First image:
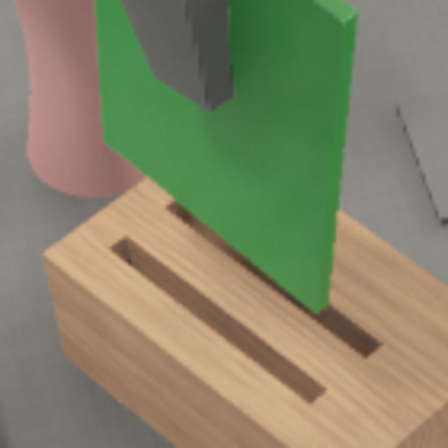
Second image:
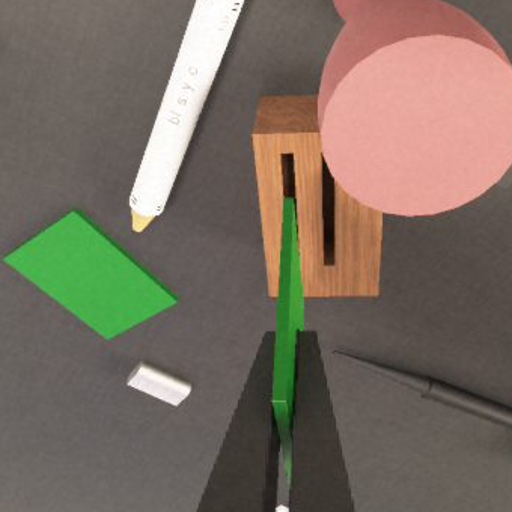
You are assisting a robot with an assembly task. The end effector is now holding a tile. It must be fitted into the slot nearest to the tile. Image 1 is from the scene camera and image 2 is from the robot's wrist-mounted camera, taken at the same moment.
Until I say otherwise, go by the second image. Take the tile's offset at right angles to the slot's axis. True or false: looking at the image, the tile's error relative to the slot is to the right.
True
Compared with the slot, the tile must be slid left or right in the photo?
Left
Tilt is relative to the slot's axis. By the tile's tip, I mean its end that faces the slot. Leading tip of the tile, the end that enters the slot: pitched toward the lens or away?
Toward the lens
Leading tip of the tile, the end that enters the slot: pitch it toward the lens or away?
Away
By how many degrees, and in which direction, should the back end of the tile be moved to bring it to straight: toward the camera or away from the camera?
6°, toward the camera
